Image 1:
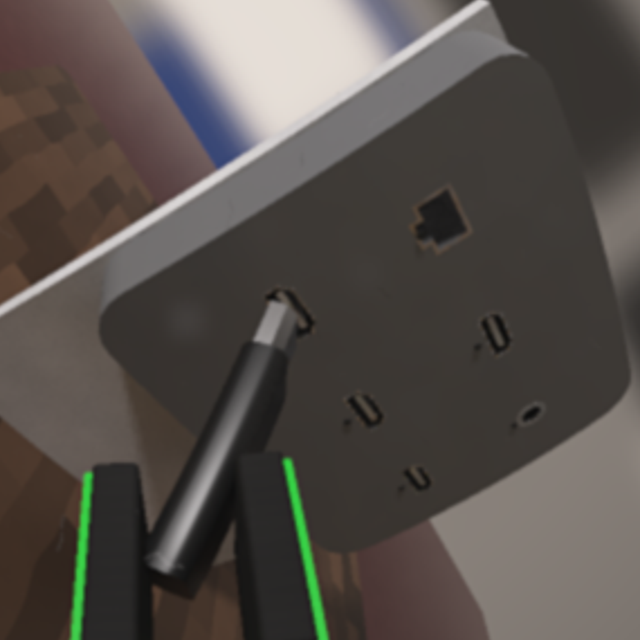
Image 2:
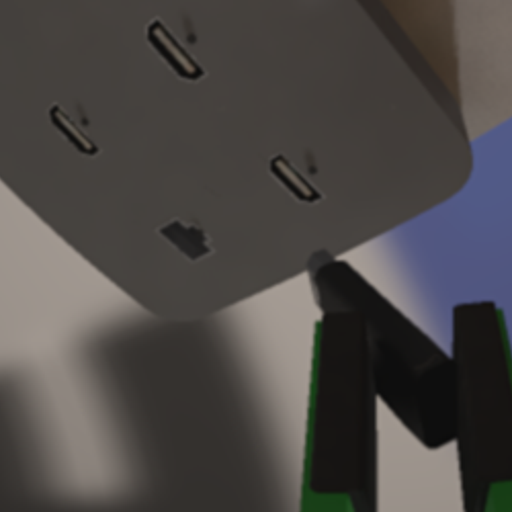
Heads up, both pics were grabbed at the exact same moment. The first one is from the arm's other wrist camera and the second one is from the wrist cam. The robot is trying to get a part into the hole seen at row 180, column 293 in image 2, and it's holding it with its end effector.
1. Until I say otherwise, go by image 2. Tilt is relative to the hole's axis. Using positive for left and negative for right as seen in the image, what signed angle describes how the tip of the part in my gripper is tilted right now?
23°
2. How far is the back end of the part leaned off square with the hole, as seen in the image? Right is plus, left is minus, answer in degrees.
23°
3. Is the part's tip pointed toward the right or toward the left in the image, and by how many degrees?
Toward the left, 23°
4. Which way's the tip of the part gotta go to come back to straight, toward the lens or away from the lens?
Toward
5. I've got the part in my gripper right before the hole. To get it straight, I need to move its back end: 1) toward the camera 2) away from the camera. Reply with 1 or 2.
2
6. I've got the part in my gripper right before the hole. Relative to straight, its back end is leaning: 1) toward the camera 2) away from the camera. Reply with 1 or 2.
1
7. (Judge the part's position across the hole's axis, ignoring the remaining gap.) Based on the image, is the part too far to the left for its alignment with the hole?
No
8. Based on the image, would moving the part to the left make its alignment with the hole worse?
No
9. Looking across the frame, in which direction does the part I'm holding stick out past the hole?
To the right.
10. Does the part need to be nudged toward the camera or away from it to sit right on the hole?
Toward it
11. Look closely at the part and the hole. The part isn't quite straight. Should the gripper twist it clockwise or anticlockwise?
anticlockwise
